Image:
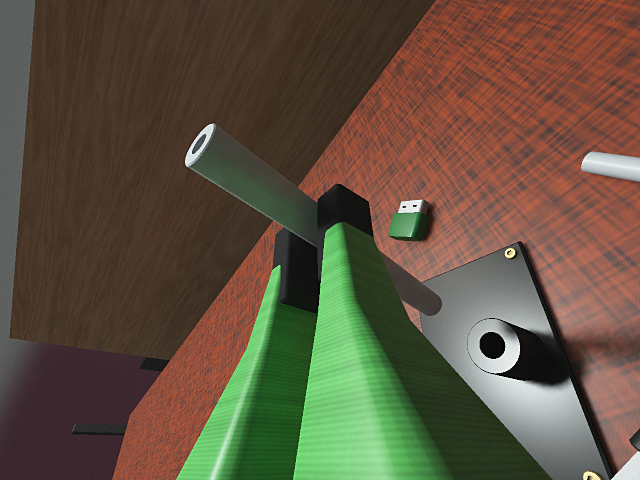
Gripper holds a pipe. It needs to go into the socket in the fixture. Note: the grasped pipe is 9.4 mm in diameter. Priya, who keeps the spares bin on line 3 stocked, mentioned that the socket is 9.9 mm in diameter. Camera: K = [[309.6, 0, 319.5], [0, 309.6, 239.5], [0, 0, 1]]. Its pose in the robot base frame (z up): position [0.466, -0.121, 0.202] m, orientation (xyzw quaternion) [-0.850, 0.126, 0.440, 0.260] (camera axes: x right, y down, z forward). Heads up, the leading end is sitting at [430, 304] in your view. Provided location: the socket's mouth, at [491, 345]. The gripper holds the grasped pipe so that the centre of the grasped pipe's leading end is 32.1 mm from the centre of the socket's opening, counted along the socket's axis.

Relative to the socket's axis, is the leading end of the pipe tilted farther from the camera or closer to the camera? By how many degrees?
13 deg farther
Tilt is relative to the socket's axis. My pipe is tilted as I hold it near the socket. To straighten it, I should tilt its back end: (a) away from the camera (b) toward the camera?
a
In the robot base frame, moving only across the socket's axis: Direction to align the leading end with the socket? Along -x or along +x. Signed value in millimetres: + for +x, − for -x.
3.6
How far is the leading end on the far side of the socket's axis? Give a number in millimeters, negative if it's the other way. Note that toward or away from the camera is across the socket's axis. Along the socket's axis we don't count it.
8.9
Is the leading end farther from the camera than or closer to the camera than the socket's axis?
farther
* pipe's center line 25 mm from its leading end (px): [399, 283]
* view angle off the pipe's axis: 28 deg
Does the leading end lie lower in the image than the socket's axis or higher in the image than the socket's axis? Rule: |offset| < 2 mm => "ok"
higher
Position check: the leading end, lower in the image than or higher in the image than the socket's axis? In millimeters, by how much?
7.7 mm higher
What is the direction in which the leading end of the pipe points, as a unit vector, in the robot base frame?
[-0.25, 0.01, -0.97]
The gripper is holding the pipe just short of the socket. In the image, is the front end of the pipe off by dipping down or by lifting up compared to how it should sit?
down
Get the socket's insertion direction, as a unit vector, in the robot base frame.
[0.00, 0.00, -1.00]
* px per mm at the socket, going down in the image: 2.4
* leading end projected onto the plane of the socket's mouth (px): [476, 321]
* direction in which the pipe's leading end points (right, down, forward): [0.64, 0.42, 0.64]
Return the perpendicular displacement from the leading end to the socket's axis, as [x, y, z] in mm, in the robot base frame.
[3.6, -11.2, 0.0]
